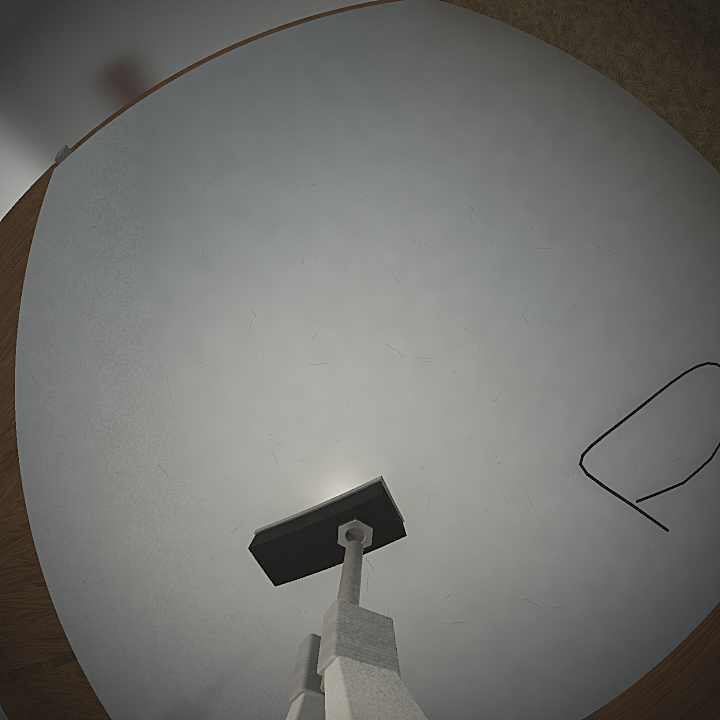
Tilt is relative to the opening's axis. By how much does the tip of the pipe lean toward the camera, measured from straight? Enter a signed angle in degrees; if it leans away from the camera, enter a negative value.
-3°

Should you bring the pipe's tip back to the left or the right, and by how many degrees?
The left, 3°

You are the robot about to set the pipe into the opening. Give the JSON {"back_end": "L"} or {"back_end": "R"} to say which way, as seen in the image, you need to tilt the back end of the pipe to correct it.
{"back_end": "R"}
